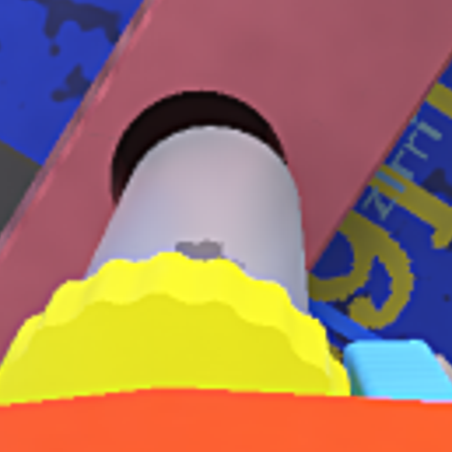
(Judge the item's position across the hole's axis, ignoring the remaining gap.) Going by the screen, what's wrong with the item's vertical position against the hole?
It's low
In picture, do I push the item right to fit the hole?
No
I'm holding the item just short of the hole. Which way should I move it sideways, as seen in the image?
Left.
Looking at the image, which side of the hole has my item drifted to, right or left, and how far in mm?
Right, 1.7 mm
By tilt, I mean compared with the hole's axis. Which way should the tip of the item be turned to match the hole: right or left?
Left
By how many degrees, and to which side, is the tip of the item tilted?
4.5° to the right
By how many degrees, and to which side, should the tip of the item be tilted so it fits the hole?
4.5° to the left
